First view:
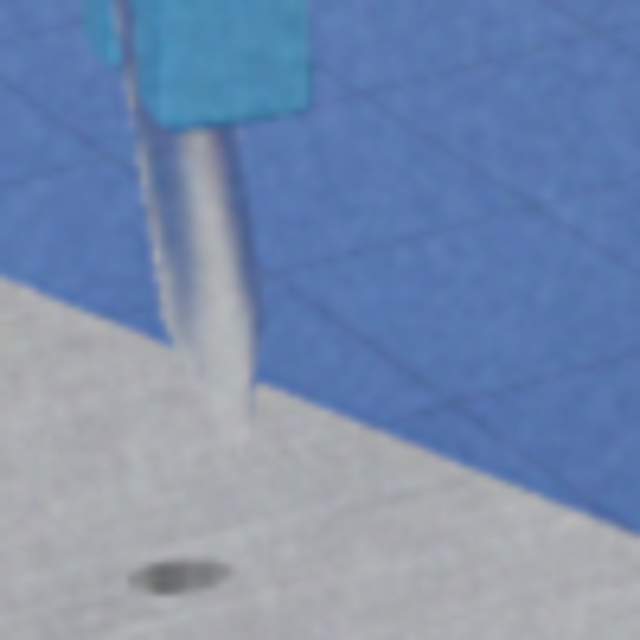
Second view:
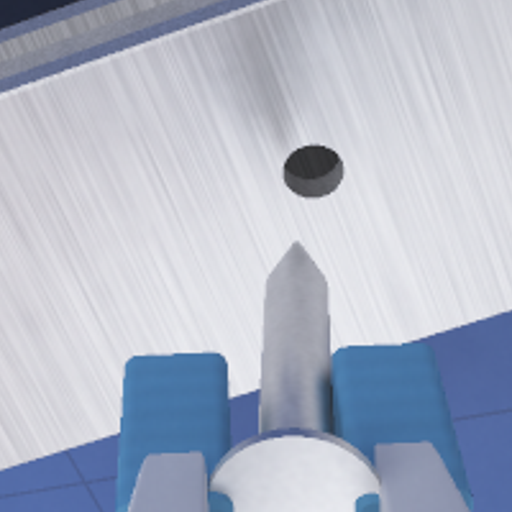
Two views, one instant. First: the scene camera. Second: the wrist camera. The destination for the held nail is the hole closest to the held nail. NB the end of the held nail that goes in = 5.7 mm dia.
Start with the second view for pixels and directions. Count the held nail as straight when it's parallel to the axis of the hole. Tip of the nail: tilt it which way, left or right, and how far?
3.5° to the left

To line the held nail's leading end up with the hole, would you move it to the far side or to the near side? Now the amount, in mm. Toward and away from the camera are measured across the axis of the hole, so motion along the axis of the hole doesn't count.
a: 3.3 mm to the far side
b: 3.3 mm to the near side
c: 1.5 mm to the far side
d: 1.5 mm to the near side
b

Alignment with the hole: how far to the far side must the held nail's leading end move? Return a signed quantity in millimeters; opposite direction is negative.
-3.3

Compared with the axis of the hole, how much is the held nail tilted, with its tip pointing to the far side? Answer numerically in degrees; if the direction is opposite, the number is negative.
5.7
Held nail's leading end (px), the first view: (237, 454)
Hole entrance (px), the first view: (179, 576)
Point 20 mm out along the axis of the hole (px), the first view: (152, 246)
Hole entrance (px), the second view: (313, 171)
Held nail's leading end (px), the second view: (296, 245)
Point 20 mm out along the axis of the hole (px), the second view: (332, 286)
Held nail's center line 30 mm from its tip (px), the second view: (296, 429)
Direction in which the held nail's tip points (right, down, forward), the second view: [0.06, -0.34, 0.94]
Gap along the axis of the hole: 7.7 mm
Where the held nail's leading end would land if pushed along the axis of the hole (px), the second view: (291, 203)
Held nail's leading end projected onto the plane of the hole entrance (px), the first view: (247, 579)

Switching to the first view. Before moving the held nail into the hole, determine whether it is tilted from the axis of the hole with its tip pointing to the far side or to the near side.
Far side

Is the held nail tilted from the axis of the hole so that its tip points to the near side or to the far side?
Far side
